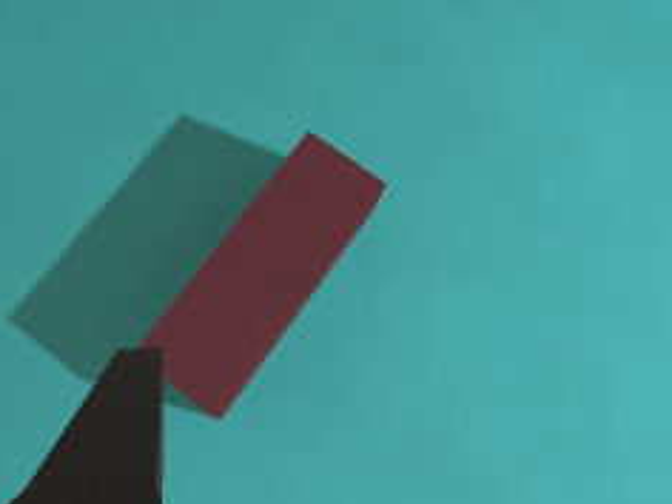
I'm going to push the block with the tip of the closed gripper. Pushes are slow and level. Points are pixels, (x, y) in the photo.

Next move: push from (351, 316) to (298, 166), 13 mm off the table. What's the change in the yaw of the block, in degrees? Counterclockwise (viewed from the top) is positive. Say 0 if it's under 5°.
32
